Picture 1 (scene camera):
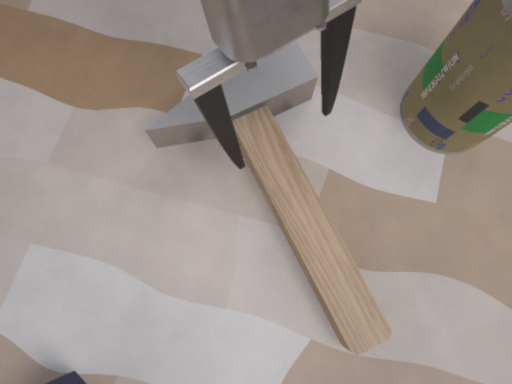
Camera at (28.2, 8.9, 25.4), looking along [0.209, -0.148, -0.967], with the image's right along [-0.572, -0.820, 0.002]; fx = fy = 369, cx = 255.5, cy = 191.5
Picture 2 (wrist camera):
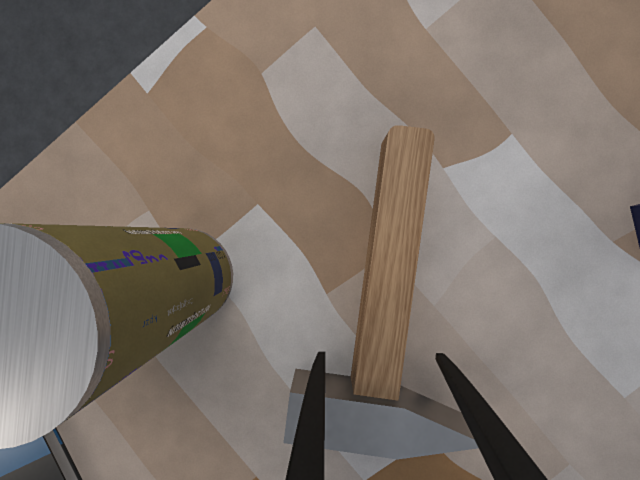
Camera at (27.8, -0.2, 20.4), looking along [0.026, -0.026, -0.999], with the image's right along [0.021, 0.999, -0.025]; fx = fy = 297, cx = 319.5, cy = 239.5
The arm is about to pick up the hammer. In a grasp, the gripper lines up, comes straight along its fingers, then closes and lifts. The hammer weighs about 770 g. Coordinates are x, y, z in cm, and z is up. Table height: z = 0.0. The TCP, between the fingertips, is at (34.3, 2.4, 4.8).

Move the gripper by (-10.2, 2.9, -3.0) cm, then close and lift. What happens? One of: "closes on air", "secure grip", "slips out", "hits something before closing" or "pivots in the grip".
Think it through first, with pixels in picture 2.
Open fingertips: (369, 172) and (464, 171)
Their height above the table: 1.8 cm
Way in: clear.
The fingers overlap it by 0.6 cm from their tips.
Width at the pads: 2.8 cm
Once gripped, the pads press on it about 10° from head-on.
Weight: about 770 g
Center of mass: (366, 400)
That's more twist than the pads can resist.
Answer: pivots in the grip

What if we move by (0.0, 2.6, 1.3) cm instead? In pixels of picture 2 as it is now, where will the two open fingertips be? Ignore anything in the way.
(379, 365) and (500, 366)
